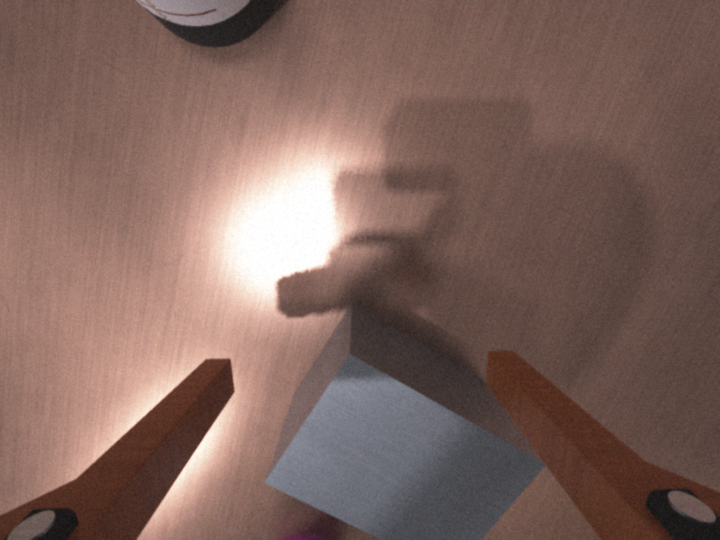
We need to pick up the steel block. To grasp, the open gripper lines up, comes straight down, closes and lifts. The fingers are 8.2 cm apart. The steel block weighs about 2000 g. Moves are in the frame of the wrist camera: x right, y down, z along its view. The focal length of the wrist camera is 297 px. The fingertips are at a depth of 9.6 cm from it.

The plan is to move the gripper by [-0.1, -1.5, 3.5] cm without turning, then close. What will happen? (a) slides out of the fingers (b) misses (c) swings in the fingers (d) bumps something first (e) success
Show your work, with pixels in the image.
Open fingertips: [263, 314] and [450, 309]
Their height above the table: 1.7 cm
Way in: clear.
The fingers overlap it by 3.6 cm from their tips.
They meet a corner or a slope.
That's too steep for friction to hold.
Answer: a

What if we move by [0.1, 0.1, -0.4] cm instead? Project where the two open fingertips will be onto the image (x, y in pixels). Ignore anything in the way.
[230, 382] and [496, 375]

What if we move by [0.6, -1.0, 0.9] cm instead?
[259, 337] and [492, 330]
